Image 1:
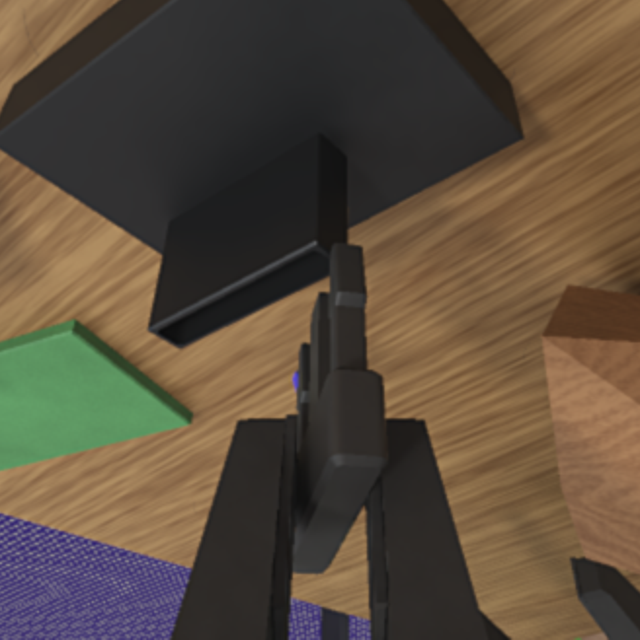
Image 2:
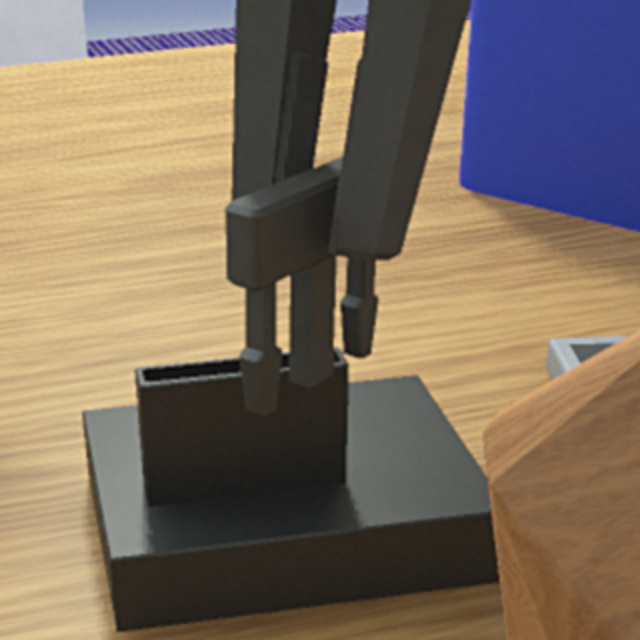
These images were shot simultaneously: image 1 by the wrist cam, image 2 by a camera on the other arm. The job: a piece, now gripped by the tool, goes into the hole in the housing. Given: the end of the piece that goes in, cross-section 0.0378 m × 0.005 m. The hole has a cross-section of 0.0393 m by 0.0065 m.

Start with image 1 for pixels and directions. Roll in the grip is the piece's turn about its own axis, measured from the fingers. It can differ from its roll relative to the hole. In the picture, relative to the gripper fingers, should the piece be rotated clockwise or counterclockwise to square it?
It should be rotated counterclockwise.
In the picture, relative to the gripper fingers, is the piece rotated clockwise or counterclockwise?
It's rotated clockwise.
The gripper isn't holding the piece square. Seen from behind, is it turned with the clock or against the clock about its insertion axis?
It's turned with the clock.
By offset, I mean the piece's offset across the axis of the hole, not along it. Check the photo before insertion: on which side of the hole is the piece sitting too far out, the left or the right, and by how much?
The right, 15.3 mm
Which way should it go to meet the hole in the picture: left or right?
Left
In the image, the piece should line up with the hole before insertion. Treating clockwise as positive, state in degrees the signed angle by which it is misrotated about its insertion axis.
-39°
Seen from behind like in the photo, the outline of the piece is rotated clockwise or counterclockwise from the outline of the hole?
counterclockwise
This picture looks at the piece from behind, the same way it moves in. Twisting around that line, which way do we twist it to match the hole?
Clockwise.
